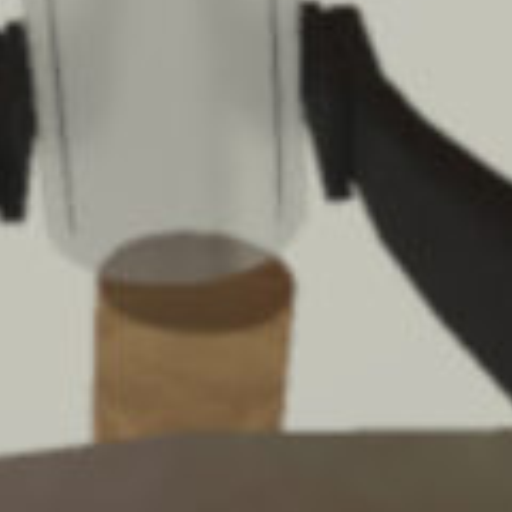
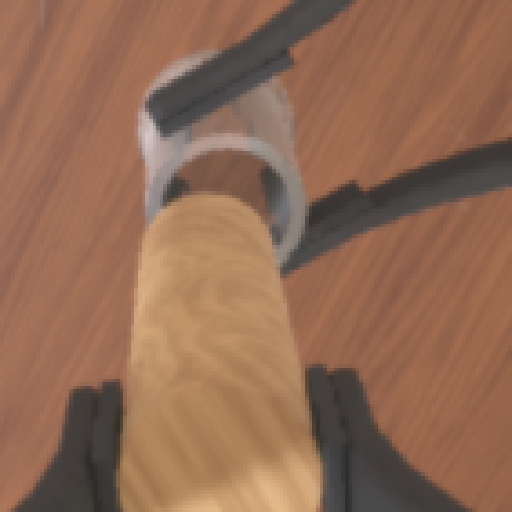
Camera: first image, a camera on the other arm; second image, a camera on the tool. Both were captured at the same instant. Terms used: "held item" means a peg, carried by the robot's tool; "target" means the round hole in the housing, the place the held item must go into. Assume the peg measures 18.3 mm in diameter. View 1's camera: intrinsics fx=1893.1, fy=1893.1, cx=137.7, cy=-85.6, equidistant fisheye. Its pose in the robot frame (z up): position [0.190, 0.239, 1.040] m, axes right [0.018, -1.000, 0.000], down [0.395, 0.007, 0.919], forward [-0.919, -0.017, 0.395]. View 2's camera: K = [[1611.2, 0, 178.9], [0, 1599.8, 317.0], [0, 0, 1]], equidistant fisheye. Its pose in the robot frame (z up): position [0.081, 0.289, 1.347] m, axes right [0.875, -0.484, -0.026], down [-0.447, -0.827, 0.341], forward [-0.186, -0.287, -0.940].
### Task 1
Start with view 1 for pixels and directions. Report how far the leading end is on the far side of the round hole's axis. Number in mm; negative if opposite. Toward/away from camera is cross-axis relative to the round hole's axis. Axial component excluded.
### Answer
4.2

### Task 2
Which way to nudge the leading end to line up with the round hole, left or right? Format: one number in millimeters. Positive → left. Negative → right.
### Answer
1.4

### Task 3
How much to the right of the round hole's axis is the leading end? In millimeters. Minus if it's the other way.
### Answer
1.4

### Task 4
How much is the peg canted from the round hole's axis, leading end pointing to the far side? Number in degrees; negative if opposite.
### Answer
2.5

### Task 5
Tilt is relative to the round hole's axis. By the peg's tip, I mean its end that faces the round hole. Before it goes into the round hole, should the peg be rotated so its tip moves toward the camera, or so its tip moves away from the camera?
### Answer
It should be rotated so its tip moves toward the camera.

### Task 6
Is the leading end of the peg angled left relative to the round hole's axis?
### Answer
no

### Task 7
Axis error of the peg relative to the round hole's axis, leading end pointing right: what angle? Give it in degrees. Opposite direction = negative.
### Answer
5.9
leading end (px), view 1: (196, 280)
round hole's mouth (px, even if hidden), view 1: (175, 210)
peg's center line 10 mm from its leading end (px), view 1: (190, 371)
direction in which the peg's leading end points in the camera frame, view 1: [0.04, -0.94, -0.35]
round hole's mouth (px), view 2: (226, 210)
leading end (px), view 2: (207, 258)
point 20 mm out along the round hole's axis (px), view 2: (232, 261)
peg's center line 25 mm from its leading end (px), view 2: (210, 310)
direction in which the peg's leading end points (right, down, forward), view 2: [0.00, -0.29, 0.96]
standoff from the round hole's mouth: 10.3 mm
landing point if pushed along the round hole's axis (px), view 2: (205, 232)
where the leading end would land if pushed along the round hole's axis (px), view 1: (190, 184)
